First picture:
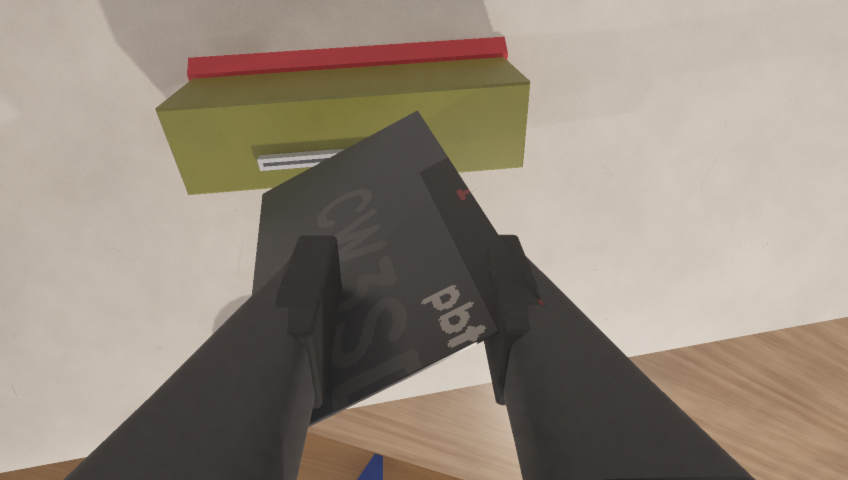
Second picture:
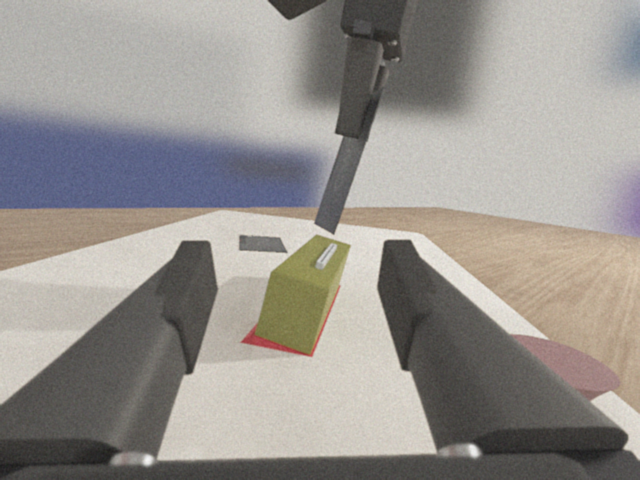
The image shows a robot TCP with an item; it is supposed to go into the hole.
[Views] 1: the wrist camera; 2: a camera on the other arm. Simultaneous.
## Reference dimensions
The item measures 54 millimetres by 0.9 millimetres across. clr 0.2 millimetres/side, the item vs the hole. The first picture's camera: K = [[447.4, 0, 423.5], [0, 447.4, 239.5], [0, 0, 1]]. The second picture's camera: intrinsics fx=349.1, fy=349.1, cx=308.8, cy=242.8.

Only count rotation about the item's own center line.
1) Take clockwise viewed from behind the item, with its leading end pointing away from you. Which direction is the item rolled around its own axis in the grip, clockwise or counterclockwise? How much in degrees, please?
counterclockwise, 25°

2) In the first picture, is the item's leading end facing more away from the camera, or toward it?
away

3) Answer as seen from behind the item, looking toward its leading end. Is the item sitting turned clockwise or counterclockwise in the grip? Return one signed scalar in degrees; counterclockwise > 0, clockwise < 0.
25
